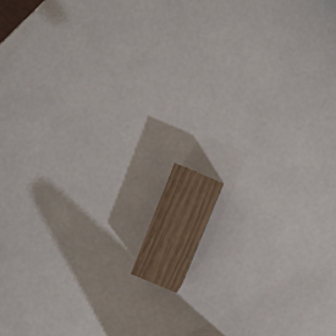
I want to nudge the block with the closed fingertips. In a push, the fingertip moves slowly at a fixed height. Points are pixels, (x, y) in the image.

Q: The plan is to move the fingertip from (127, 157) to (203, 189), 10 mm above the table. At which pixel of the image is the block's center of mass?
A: (178, 227)

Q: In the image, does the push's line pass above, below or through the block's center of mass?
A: Above it

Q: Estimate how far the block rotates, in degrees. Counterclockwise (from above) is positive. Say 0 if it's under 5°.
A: -37
